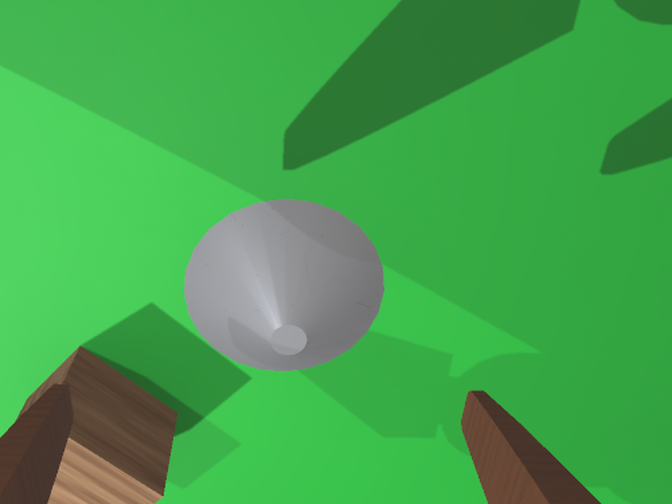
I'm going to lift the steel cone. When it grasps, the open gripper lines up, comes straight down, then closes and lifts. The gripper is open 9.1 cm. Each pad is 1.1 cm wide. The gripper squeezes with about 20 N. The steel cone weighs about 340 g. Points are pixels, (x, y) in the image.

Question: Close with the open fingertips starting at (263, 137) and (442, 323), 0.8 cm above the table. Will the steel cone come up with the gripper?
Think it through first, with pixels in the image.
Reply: Way in: clear.
Between the pads: nothing. They close 0.2 cm short of it.
Answer: No
